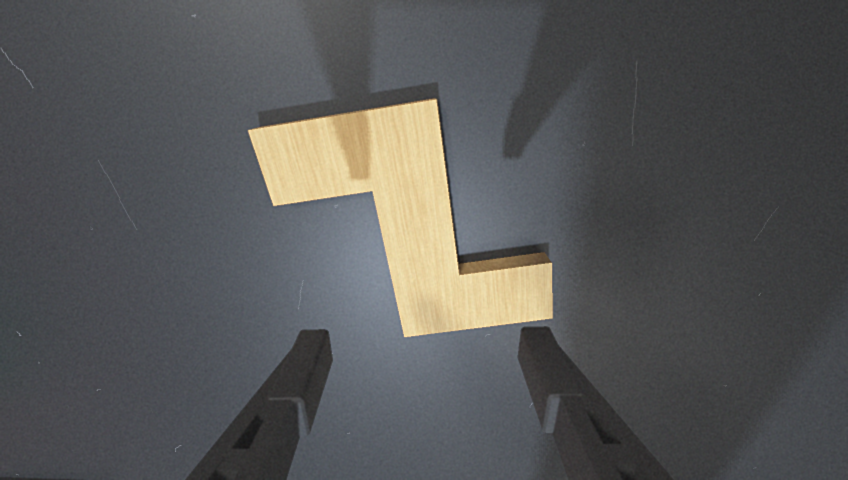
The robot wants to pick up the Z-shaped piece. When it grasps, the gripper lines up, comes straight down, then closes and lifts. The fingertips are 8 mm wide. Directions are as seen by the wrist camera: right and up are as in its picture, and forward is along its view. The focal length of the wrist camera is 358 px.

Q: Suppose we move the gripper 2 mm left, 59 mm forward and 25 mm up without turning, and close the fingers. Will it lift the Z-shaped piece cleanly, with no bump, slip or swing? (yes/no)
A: yes

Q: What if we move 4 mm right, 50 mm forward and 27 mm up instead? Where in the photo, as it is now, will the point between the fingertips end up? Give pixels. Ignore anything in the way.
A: (435, 236)

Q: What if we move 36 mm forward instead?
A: (424, 314)

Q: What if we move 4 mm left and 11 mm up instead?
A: (407, 301)
